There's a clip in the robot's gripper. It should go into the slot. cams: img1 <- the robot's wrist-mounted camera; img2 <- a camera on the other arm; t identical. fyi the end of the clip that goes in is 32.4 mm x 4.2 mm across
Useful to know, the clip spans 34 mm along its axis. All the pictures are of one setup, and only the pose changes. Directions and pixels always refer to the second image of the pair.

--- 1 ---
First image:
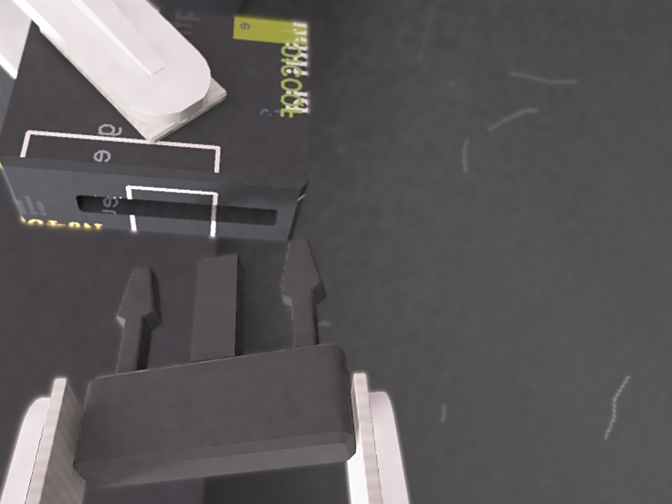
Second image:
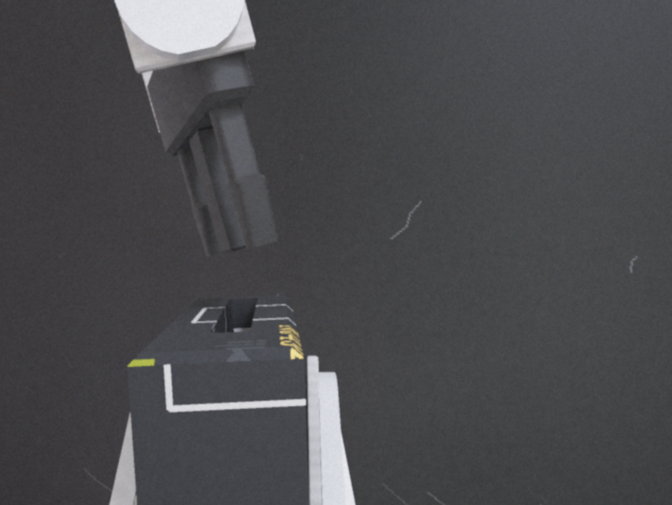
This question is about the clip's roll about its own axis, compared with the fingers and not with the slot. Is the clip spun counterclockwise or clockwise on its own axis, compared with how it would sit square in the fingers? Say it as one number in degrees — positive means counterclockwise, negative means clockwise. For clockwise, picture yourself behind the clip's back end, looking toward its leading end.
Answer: 13
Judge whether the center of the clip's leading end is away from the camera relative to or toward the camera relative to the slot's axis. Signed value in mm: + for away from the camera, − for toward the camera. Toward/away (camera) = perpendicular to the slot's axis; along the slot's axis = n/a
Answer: 7.6
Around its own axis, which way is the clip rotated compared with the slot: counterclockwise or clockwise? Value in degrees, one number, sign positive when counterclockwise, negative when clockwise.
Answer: 20
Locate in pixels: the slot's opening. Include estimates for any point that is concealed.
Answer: (238,312)
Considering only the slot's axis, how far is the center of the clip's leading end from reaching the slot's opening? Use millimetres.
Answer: 9.3 mm

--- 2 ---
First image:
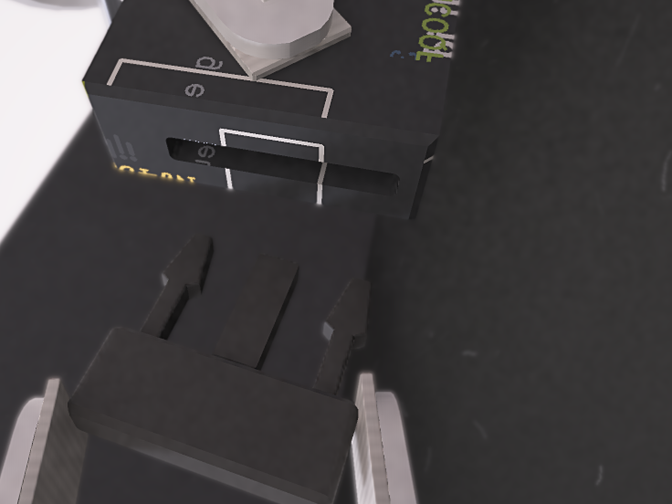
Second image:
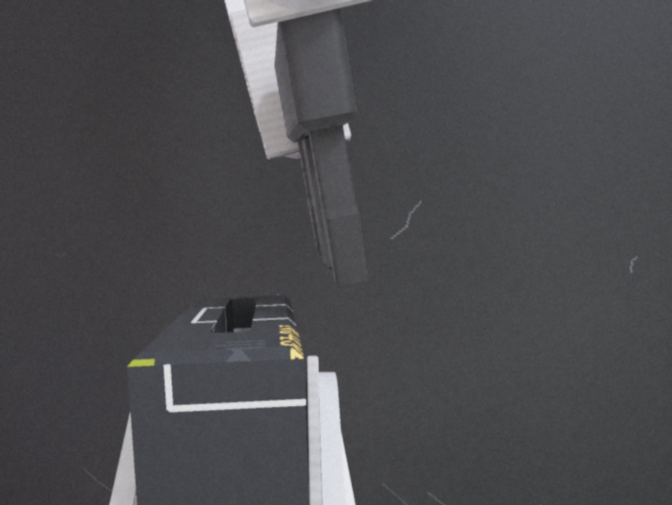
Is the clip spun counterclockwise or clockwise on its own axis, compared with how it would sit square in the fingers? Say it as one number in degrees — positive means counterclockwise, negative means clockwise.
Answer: -1
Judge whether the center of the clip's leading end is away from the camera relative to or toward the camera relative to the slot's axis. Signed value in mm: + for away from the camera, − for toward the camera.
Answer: 1.7
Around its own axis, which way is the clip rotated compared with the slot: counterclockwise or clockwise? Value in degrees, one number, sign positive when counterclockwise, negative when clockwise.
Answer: 0
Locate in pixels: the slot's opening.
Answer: (238,312)
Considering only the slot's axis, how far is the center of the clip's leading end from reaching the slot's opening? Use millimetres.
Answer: 6.6 mm

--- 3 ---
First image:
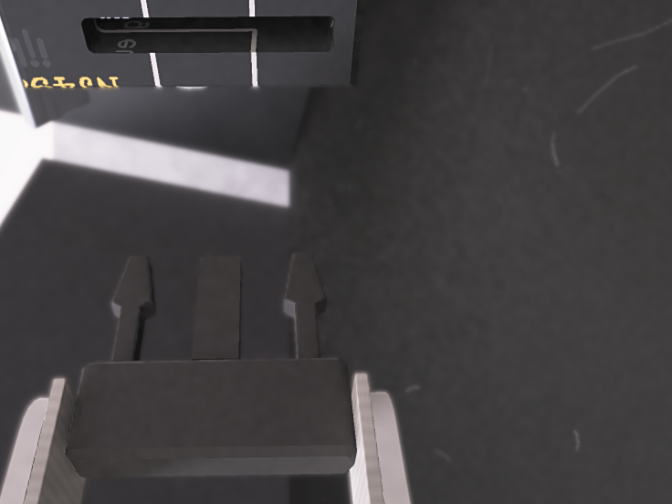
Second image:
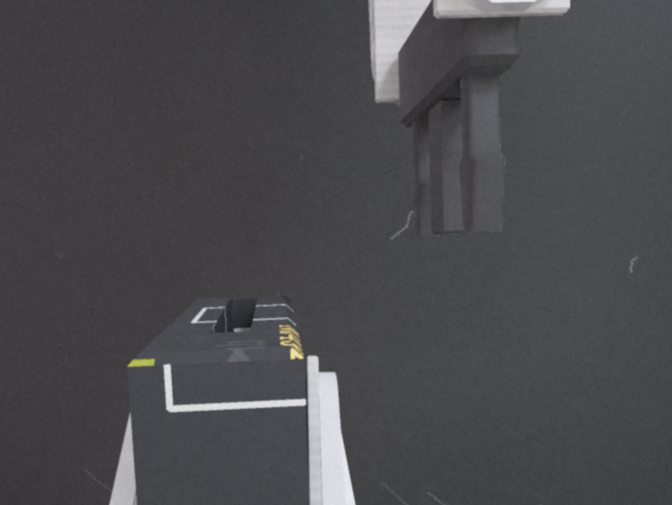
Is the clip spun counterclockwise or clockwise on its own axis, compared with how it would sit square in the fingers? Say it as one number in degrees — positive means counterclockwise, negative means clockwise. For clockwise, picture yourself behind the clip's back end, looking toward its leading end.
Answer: 0
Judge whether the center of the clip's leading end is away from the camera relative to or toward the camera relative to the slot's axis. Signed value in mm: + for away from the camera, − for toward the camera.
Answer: 4.2
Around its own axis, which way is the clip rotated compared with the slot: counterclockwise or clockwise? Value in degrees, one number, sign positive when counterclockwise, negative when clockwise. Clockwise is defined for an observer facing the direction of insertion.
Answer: 0
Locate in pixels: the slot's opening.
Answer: (238,312)
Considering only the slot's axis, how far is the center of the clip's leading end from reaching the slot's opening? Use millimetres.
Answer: 10.6 mm
